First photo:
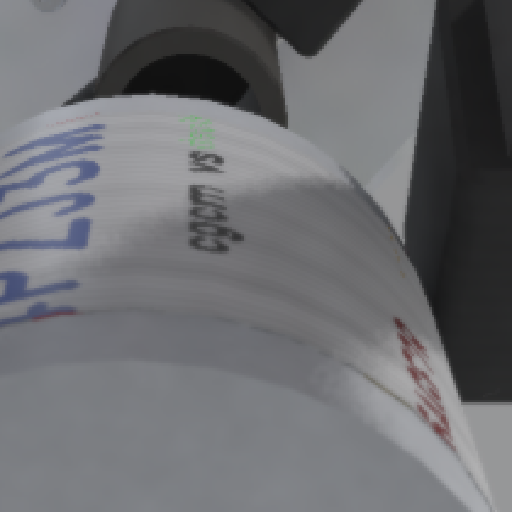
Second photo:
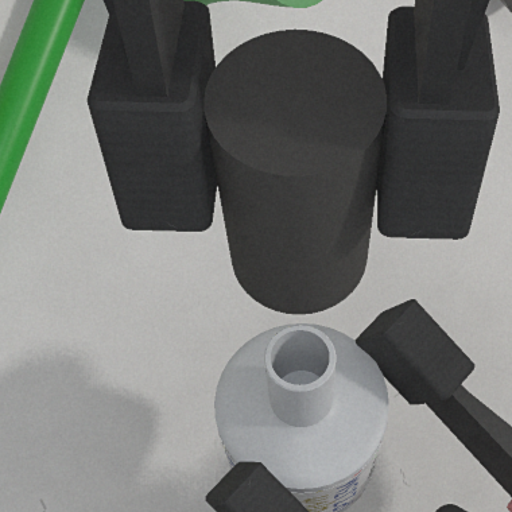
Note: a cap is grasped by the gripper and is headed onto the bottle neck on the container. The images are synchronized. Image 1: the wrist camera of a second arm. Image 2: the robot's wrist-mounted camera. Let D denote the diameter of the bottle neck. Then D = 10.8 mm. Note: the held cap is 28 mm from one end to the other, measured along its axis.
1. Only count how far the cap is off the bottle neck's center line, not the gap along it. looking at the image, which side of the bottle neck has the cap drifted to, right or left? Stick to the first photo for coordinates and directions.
right

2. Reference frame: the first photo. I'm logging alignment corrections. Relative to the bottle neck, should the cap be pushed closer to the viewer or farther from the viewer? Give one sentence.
It should be pushed closer to the viewer.
